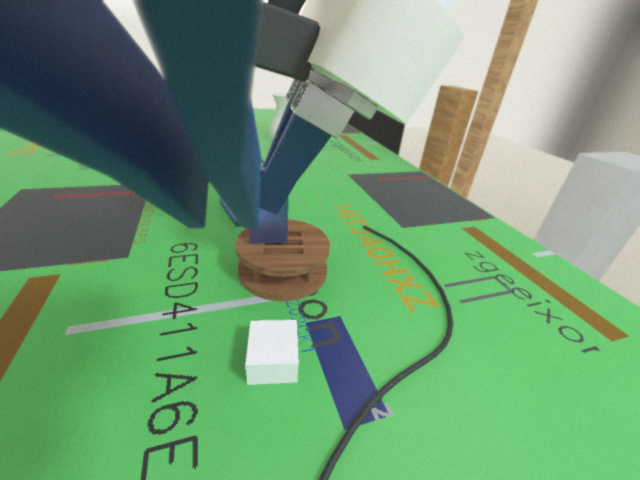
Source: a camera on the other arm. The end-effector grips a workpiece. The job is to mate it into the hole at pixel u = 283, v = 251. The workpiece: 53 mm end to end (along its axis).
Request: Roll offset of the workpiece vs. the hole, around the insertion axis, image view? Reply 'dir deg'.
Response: ccw 6
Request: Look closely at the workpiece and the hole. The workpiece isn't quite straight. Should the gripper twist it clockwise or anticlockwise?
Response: clockwise
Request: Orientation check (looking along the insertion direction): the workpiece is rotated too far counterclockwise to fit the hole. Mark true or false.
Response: True
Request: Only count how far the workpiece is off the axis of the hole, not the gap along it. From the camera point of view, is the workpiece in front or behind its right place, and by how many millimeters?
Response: Behind, 12.0 mm
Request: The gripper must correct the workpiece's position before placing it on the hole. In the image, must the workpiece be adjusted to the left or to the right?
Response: To the right
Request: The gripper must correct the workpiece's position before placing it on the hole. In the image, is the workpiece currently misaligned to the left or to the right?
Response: To the left
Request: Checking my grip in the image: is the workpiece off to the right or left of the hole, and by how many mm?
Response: Left, 10.6 mm
